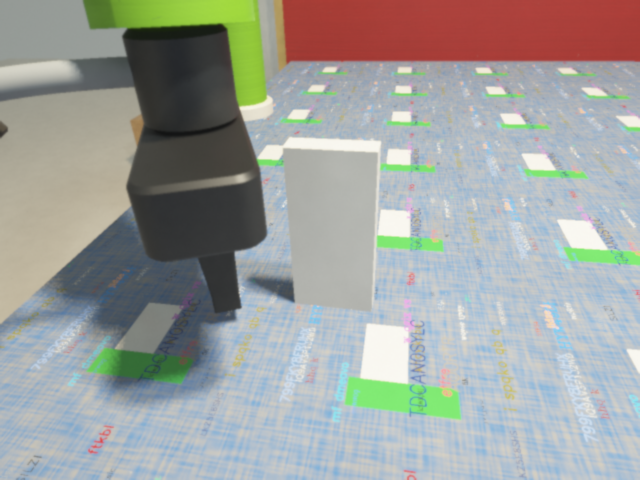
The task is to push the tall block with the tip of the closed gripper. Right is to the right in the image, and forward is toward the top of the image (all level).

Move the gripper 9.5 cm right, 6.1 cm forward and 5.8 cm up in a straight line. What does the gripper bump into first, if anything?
The tall block
